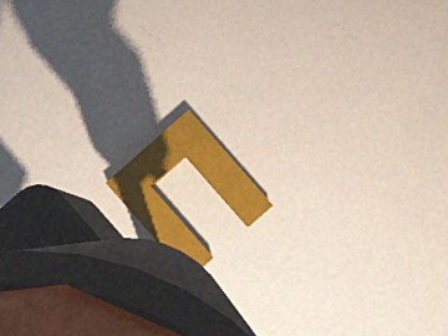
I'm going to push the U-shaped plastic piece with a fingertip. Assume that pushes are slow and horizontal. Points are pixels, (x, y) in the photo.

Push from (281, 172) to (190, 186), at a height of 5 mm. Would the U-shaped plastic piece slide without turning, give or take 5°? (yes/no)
yes
